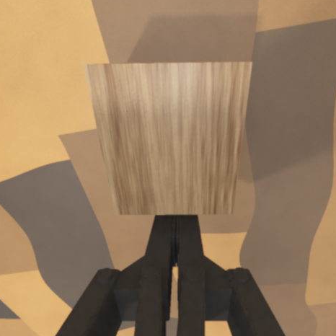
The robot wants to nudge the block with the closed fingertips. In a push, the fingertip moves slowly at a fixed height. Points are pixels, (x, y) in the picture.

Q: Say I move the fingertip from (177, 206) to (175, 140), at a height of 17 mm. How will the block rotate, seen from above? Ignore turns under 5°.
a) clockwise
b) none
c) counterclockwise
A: b

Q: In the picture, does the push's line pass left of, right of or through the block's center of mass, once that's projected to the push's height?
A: Through it

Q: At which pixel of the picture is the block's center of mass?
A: (174, 130)

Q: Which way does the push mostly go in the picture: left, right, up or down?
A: up
